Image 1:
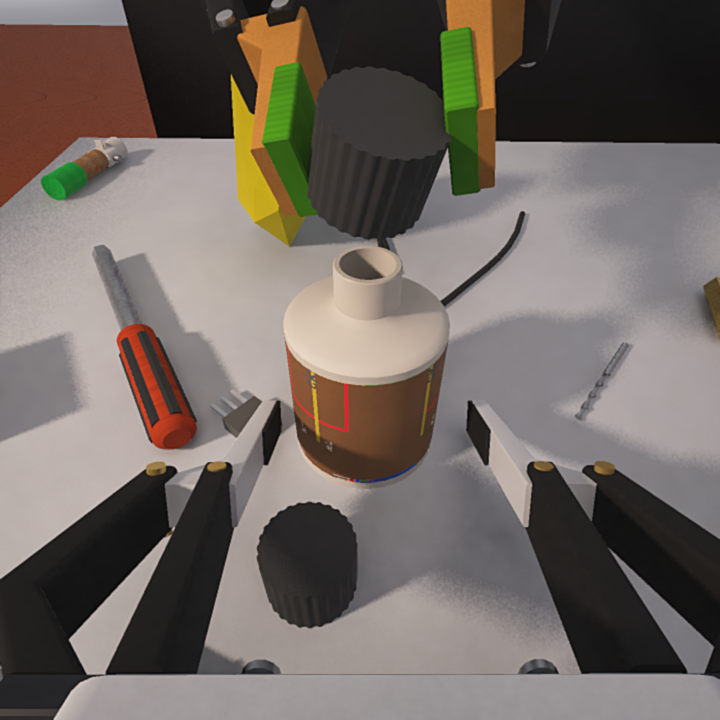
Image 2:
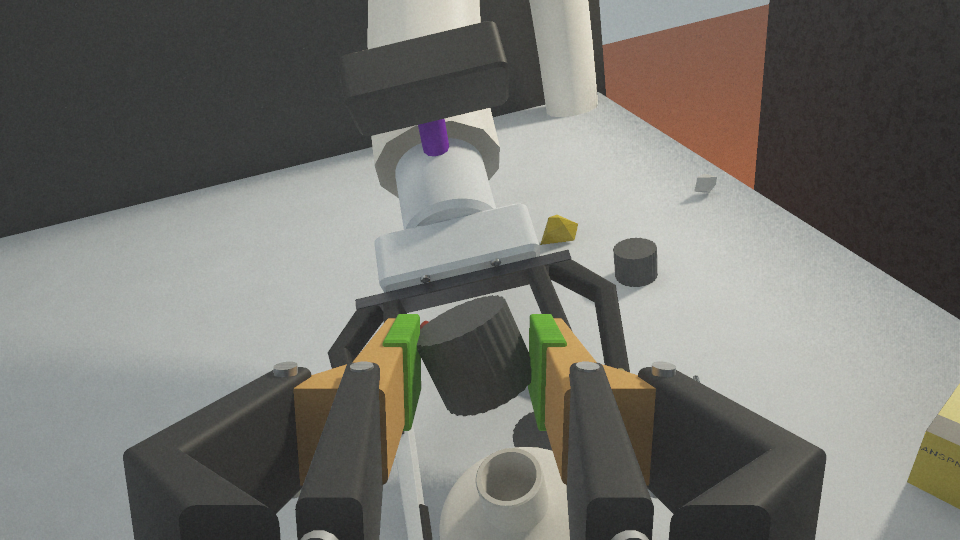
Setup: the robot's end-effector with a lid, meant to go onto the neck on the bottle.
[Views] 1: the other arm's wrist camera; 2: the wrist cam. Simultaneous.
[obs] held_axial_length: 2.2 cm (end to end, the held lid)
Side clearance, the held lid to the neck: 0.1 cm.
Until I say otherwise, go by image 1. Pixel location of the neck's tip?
(367, 263)

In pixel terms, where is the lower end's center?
(365, 194)

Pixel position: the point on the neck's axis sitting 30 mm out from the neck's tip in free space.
(369, 160)

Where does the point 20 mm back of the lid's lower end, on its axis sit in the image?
(384, 120)

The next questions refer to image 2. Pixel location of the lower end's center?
(490, 385)

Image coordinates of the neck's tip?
(508, 475)

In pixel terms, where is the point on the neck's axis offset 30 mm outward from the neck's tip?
(489, 405)

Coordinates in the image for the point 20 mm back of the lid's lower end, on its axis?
(462, 326)

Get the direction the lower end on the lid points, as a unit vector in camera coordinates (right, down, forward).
[0.40, 0.89, 0.22]

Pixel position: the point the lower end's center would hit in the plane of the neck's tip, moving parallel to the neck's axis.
(506, 445)

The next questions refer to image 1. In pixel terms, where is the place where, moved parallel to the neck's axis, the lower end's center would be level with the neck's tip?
(364, 285)

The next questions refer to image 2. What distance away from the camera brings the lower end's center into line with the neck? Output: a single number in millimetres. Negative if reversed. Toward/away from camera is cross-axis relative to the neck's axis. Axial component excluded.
-10.9

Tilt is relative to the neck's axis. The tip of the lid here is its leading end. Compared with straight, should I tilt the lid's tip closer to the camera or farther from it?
Farther from the camera.

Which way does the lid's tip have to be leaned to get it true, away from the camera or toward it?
Away

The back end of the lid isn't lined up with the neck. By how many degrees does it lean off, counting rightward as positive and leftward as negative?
-9°

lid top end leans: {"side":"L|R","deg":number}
{"side":"L","deg":9}
